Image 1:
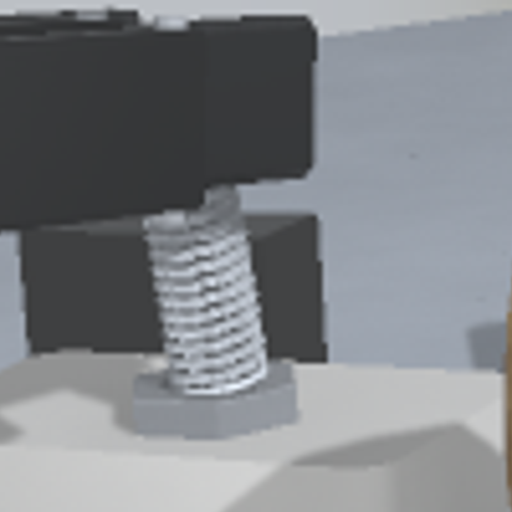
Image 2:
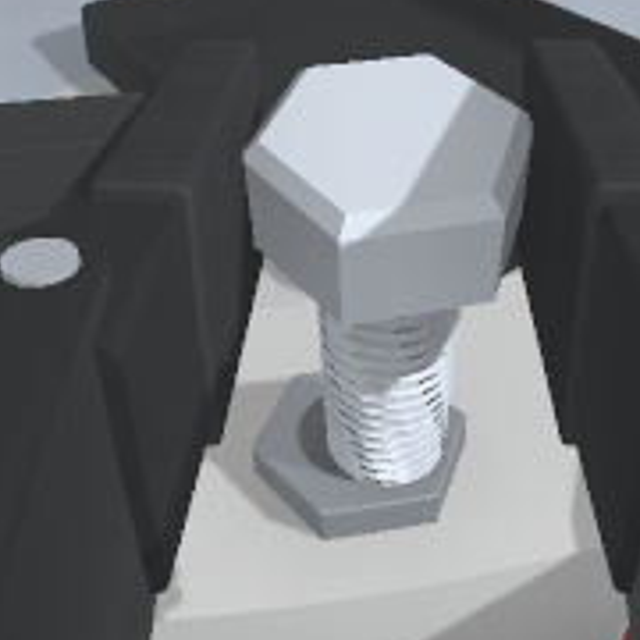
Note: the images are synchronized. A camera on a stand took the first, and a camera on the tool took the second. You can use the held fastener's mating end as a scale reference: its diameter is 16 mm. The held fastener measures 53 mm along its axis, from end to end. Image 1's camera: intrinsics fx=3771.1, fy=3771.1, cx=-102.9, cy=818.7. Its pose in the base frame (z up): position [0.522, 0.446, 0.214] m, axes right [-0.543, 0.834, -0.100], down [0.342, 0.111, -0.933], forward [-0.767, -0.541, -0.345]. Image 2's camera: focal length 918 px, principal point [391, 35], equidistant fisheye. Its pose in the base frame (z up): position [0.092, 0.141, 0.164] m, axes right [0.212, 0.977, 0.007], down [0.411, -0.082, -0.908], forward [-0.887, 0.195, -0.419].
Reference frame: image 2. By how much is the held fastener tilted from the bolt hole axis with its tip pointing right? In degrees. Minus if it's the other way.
0

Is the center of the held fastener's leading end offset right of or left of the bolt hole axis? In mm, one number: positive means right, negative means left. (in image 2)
3

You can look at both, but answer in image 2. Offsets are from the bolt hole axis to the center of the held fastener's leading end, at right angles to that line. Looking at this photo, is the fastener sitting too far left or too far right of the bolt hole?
It's sitting too far right.

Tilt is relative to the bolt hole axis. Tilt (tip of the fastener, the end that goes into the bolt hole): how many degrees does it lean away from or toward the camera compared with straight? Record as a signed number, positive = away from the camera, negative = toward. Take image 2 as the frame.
8°

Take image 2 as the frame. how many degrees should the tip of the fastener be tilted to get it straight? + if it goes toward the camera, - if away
+8°

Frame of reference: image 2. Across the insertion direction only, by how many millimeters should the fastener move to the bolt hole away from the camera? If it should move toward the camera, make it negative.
+2 mm
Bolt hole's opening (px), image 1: [213, 380]
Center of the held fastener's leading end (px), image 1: [220, 378]
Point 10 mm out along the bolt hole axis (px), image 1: [208, 318]
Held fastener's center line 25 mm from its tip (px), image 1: [195, 228]
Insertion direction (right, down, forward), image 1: [0.10, 0.93, 0.34]
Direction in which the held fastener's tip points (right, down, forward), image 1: [0.19, 0.88, 0.43]
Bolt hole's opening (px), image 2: [360, 431]
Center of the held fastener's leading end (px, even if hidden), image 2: [386, 438]
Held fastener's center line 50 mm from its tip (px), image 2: [391, 152]
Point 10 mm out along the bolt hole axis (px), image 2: [359, 381]
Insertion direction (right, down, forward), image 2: [-0.01, 0.91, 0.42]
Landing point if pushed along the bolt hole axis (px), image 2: [386, 444]
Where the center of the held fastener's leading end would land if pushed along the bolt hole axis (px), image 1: [220, 385]

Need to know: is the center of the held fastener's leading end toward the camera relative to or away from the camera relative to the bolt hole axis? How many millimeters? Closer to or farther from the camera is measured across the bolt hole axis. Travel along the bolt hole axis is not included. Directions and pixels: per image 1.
Toward, 4 mm

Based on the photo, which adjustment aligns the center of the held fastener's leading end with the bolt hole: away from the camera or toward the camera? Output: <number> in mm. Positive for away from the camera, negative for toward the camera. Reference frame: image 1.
4
